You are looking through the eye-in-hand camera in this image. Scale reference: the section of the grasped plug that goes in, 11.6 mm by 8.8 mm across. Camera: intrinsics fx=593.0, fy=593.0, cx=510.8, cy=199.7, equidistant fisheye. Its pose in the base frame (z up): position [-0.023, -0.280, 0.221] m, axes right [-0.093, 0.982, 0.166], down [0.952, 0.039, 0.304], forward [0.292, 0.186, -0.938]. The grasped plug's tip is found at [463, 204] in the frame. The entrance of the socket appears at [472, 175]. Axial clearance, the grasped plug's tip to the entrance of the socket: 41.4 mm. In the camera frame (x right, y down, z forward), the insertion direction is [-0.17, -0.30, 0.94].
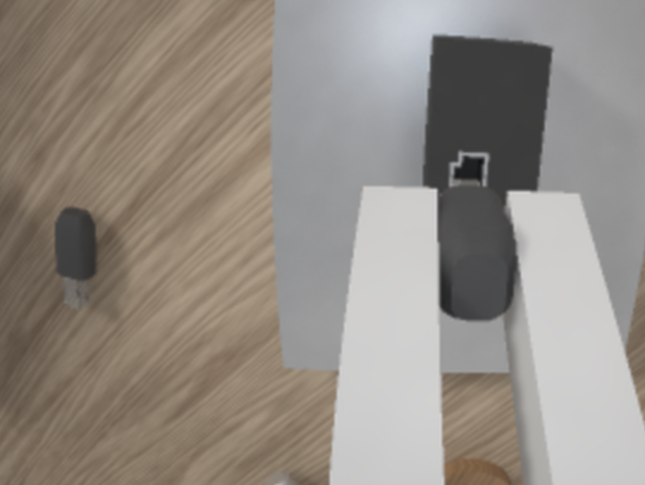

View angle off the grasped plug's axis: 19 degrees
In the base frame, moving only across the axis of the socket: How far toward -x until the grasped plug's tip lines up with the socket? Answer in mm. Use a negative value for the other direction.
-4.2
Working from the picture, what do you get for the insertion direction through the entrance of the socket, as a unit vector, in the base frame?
[0.00, 0.00, -1.00]
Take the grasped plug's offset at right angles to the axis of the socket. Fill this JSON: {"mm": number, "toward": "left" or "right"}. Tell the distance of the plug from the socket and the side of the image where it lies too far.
{"mm": 4.5, "toward": "left"}
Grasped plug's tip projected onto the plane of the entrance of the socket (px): [450, 160]
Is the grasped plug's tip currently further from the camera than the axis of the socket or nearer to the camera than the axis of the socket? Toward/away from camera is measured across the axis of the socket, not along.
Nearer
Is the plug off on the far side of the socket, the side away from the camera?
No
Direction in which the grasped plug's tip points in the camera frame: [-0.14, -0.31, 0.94]
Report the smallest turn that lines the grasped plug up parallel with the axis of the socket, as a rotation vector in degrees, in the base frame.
[-2, 0, 0]
